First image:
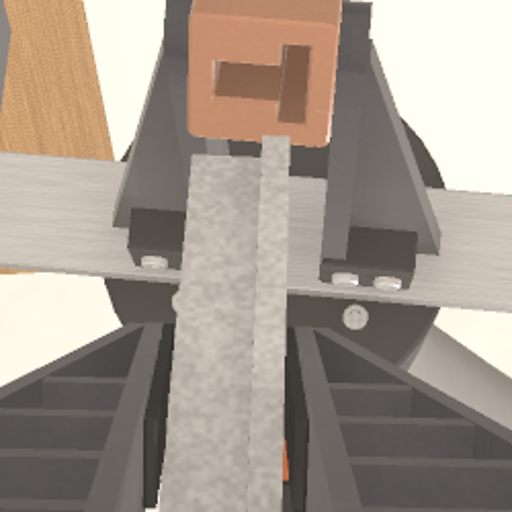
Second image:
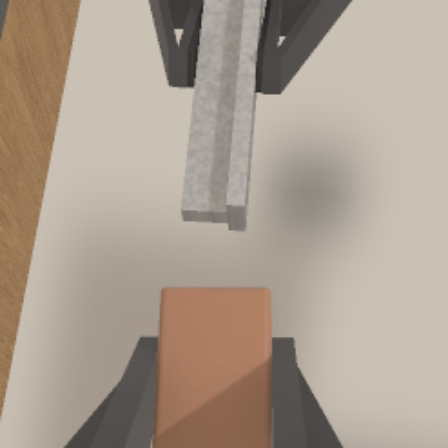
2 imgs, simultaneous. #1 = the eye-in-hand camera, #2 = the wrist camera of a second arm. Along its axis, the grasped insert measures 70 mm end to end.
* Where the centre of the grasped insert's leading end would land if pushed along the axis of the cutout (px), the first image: (251, 99)
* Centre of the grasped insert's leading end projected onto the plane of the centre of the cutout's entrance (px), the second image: (211, 299)
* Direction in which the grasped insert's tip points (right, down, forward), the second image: [-0.08, 0.90, -0.42]
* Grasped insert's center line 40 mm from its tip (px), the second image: (231, 29)
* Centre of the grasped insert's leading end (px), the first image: (239, 173)
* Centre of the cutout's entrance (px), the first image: (260, 83)
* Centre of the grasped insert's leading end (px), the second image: (213, 217)

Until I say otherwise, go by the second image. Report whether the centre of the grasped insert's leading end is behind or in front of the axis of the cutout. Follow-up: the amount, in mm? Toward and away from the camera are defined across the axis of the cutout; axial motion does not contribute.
In front, 2.3 mm

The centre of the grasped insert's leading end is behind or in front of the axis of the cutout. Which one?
In front

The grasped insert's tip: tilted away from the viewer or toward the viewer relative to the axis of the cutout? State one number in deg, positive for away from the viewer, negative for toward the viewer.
+0.2
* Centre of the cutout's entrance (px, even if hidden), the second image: (218, 304)
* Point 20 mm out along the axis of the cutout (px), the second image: (220, 198)

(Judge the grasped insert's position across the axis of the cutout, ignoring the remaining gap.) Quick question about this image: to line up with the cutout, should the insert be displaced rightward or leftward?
It should be displaced rightward.

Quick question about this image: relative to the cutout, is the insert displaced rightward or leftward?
It's displaced leftward.

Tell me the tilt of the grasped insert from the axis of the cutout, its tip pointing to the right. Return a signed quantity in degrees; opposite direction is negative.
-3.5

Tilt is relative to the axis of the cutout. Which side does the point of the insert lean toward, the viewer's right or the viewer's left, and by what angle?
The viewer's left, 3.5°

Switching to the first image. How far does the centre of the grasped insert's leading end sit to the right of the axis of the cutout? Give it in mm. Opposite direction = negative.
-0.9

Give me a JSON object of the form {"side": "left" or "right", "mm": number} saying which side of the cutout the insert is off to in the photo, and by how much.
{"side": "left", "mm": 0.9}
